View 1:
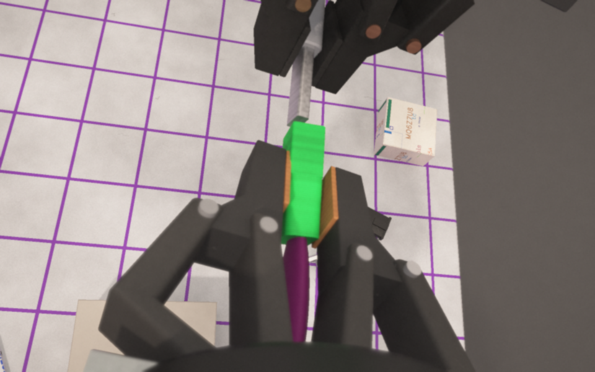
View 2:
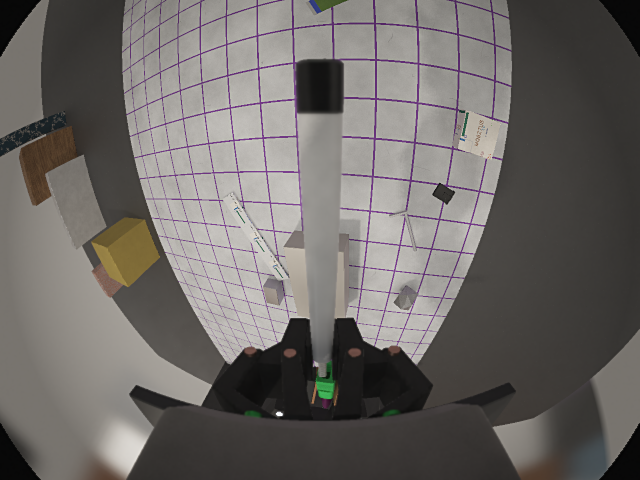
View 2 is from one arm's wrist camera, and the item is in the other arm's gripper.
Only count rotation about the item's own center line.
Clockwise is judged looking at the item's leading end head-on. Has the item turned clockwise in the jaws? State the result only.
Yes
